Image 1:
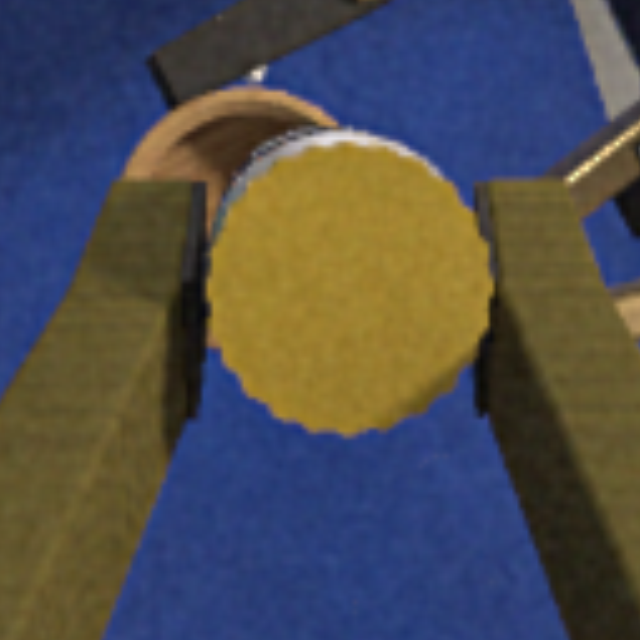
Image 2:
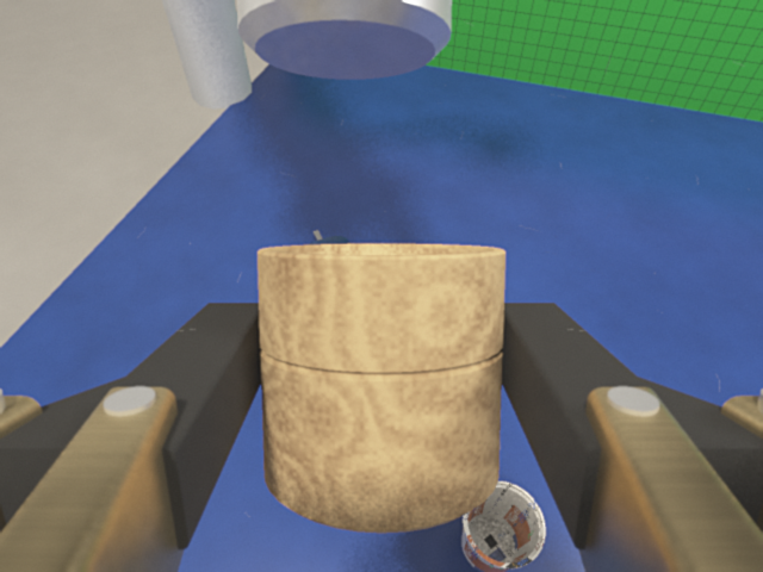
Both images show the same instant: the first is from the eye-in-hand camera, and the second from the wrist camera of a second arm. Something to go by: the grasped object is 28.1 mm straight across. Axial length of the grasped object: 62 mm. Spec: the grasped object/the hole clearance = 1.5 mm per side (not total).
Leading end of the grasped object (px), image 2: [346, 54]
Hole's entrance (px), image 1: [245, 219]
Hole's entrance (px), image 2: [381, 248]
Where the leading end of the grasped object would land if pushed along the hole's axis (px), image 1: [315, 219]
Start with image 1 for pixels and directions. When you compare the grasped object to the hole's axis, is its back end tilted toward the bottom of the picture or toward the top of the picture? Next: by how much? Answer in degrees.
0°
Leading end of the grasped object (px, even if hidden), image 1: [322, 234]
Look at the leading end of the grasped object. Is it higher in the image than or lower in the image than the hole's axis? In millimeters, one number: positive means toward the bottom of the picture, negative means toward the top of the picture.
0.1
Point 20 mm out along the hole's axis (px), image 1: [244, 229]
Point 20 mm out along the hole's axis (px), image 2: [381, 118]
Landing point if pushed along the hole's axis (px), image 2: [347, 251]
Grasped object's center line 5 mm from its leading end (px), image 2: [345, 15]
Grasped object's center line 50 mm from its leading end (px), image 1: [344, 274]
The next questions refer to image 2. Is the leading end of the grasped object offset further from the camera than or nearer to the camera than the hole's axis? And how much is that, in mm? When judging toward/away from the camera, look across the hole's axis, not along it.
Nearer, 8.8 mm
